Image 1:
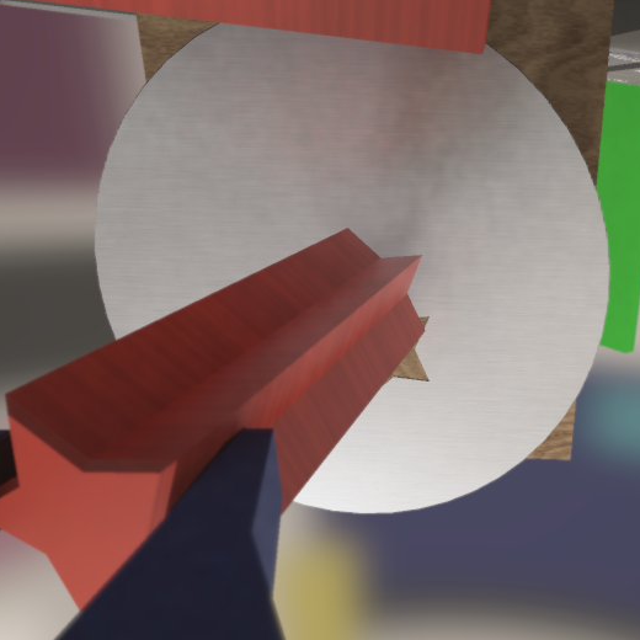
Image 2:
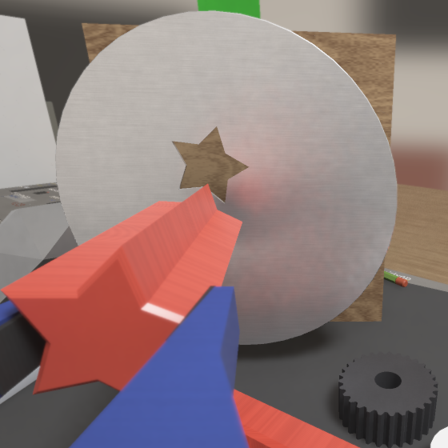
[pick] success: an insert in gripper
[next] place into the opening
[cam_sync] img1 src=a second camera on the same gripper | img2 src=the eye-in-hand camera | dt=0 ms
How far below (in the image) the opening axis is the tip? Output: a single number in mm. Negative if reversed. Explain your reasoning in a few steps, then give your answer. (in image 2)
Tip at (199, 223), opening at (208, 166)
Gap along the axis ≈ 19.7 mm
Pushed straight in, it lands at (211, 213)
Its miss has a component of 47.4 px down in the image
Scale that way ≈ 1.92 px/mm
Offset = 47.4 / 1.92 = 24.7 mm
Answer: 24.7
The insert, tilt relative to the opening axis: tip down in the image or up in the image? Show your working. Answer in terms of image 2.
Tip at (199, 223)
50 mm back along its center line: (177, 250)
If it were straight, that would be at (155, 260)
The difference has a component of 9.3 px up in the image
At about 2.57 px/mm, that's 9.3 / 2.57 = 3.6 mm
Its rear end leans asin(3.6 / 50) = 4° that way, so its tip points down in the image
Answer: down
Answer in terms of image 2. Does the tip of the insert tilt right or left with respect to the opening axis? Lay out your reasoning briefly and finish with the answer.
Tip at (199, 223)
50 mm back along its center line: (177, 250)
If it were straight, that would be at (155, 260)
The difference has a component of 22.7 px right
At about 2.75 px/mm, that's 22.7 / 2.75 = 8.3 mm
Its rear end leans asin(8.3 / 50) = 10° that way, so its tip points left
Answer: left
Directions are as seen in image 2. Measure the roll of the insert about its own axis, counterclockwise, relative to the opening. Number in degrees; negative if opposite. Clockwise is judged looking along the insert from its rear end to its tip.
1
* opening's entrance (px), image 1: (383, 348)
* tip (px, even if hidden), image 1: (373, 290)
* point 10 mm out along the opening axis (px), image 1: (378, 356)
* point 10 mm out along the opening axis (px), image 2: (202, 169)
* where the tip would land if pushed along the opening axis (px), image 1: (384, 278)
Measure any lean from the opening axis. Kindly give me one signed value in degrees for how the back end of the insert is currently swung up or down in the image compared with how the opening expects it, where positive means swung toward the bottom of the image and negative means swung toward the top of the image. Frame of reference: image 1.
+4°
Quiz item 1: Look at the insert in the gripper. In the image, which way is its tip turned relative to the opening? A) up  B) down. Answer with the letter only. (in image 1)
A
